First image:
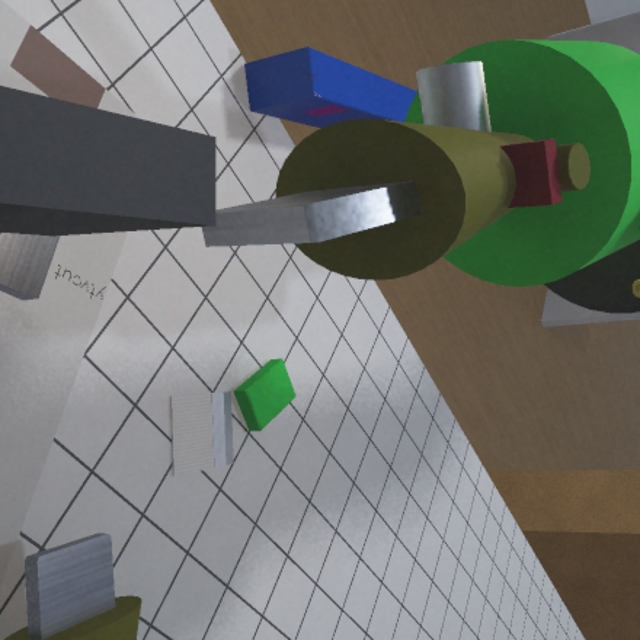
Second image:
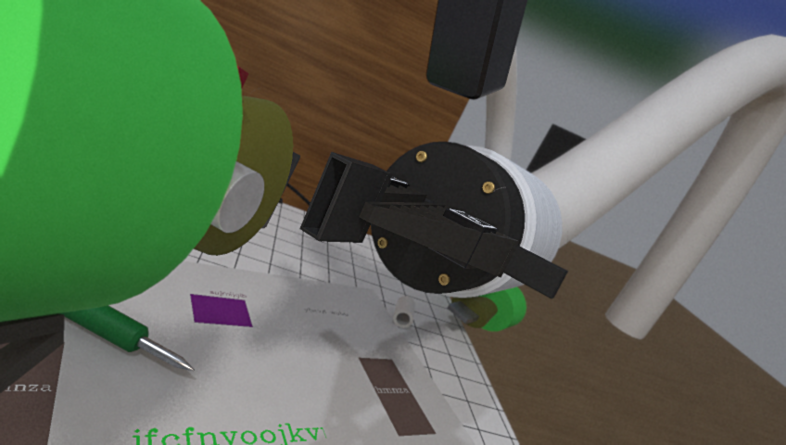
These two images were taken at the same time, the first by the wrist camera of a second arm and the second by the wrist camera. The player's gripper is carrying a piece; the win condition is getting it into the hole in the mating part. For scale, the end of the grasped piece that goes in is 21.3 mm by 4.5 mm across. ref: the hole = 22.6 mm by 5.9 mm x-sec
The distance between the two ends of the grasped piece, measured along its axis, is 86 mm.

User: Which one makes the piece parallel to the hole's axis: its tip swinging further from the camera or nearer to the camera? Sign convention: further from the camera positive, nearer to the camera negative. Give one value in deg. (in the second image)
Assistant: -17
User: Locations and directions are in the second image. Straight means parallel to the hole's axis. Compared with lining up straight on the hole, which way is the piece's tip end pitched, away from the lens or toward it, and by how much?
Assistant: Away from the lens, 17°
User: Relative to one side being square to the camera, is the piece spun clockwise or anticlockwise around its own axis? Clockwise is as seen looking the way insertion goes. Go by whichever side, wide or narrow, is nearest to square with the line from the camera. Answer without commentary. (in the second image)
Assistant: clockwise
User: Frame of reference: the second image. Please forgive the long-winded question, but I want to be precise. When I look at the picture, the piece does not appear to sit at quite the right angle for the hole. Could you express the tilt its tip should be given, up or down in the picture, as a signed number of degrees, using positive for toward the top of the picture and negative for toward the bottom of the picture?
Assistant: +3°
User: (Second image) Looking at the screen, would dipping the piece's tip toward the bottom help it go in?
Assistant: No
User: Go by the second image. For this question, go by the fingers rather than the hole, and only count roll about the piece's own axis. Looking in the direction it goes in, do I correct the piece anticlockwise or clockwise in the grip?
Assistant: anticlockwise
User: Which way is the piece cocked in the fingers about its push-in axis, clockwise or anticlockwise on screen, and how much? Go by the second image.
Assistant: clockwise, 26°
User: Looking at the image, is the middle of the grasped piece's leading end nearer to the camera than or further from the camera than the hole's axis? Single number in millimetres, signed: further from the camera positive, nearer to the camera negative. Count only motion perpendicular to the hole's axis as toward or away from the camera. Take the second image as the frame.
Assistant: 2
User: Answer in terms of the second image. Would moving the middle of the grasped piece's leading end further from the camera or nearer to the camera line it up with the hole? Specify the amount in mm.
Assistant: nearer, 2 mm
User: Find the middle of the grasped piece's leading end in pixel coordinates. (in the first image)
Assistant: [251, 227]
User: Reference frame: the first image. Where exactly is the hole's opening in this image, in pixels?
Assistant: [131, 190]
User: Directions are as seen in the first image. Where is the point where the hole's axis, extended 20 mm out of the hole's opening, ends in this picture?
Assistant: [272, 210]
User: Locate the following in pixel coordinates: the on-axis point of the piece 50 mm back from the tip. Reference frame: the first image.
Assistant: [481, 174]
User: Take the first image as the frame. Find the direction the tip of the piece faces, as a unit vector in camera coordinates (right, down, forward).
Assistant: [-0.57, 0.26, -0.78]
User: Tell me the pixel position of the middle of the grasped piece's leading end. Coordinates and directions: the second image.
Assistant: [276, 188]
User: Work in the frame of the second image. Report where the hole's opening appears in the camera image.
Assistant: [324, 196]
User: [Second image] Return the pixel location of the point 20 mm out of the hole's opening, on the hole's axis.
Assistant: [276, 188]
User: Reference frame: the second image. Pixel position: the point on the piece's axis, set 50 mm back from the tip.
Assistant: [135, 149]
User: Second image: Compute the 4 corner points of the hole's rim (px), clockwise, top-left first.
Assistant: [331, 156], [346, 164], [316, 235], [303, 226]
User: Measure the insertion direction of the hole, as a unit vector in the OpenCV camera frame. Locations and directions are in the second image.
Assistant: [0.49, 0.05, 0.87]
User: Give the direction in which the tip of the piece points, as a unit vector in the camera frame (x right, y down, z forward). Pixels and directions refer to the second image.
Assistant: [0.22, 0.05, 0.97]
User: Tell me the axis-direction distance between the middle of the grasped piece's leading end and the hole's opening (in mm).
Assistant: 17 mm
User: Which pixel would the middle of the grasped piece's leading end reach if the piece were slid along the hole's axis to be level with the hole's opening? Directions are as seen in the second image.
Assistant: [317, 195]
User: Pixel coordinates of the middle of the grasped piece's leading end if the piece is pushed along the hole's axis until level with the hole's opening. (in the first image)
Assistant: [126, 214]
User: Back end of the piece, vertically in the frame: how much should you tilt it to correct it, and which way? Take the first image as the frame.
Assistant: 16°, down
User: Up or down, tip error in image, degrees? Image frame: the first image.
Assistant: Down 16°
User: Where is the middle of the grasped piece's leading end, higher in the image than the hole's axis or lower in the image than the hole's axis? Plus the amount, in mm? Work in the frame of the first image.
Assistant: lower, 2 mm
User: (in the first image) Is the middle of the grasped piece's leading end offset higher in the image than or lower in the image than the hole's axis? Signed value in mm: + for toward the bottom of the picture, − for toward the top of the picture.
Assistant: 2
